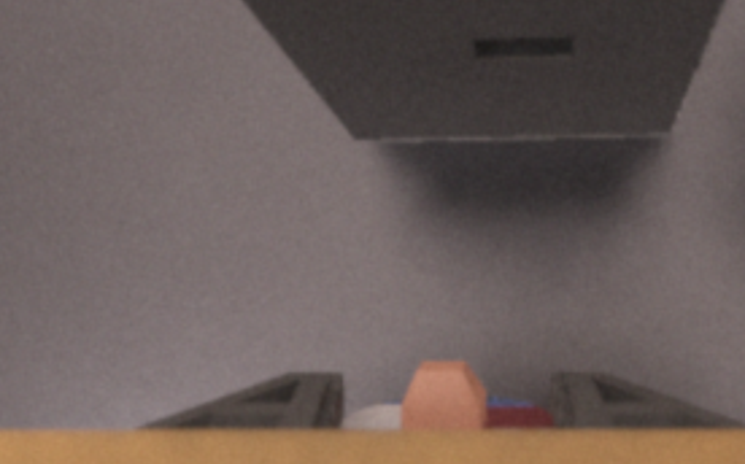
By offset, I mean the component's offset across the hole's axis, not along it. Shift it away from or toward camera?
Toward

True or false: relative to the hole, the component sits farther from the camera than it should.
True

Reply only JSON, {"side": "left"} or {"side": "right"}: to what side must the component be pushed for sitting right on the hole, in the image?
{"side": "right"}

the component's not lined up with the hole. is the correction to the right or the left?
to the right

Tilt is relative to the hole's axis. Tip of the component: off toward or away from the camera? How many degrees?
Toward, 18°
